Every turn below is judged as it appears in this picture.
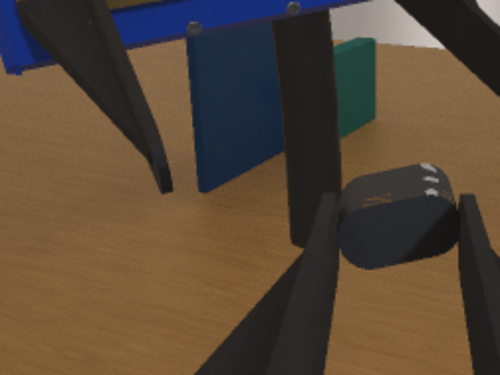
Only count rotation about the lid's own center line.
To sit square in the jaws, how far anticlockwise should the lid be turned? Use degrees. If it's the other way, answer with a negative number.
-12
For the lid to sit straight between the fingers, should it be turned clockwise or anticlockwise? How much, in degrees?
Clockwise, 12°
